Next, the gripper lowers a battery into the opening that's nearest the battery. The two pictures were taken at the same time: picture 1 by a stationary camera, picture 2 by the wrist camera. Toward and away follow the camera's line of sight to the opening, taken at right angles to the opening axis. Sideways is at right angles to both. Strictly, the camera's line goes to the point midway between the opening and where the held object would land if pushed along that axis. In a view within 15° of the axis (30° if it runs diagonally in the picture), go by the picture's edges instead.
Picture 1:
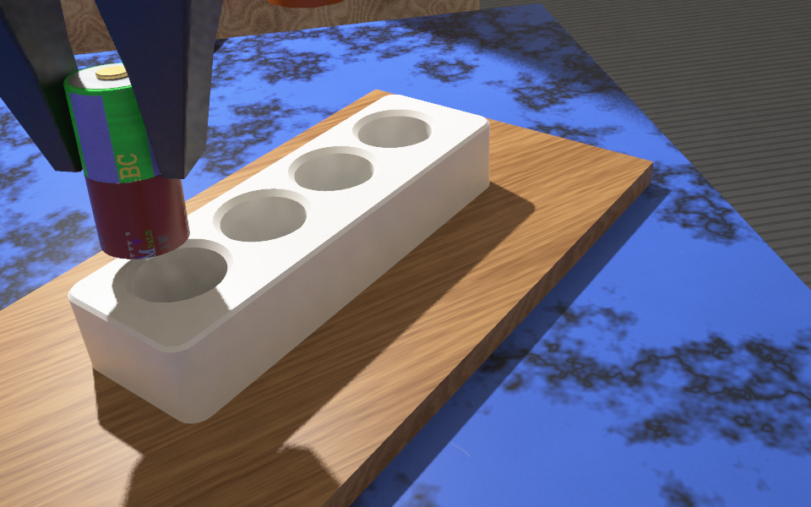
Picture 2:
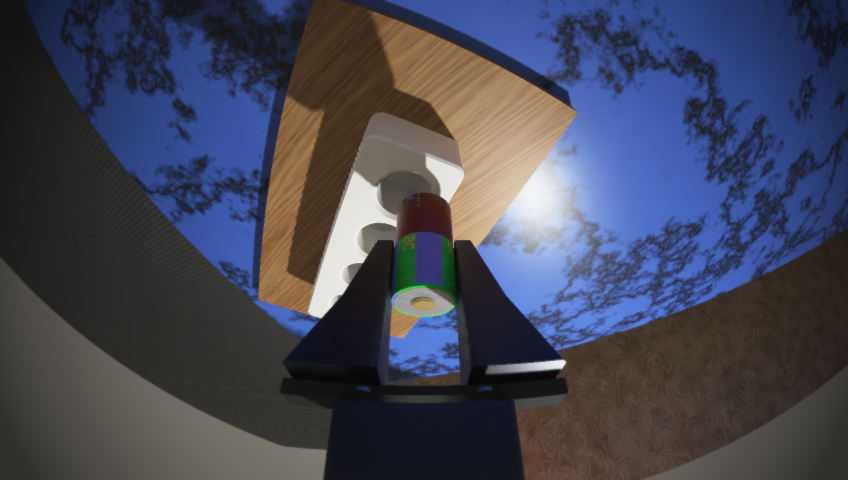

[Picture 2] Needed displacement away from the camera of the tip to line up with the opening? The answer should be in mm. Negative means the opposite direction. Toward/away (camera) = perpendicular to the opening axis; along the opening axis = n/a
-2.1

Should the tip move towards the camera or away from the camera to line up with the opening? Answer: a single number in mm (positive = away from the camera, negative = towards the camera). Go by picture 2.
-2.1
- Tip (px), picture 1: (145,239)
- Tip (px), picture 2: (424,211)
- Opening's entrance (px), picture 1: (178,268)
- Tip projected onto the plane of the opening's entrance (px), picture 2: (424,201)
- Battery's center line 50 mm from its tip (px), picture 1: (113,75)

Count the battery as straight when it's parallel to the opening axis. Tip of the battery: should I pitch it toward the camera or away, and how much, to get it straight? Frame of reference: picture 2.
Away, 6°
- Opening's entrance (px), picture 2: (404,197)
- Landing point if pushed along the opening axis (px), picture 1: (152,261)
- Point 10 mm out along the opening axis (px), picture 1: (171,241)
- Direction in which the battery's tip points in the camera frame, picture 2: [0.00, -0.77, 0.63]
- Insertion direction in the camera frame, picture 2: [0.00, -0.70, 0.72]
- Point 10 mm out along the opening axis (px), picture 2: (403,209)
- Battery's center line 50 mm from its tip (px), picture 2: (423,303)
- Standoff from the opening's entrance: 8.1 mm

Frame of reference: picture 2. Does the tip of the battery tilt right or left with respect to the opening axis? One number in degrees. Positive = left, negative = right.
0

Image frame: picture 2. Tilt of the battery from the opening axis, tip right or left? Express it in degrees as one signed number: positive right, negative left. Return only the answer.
0
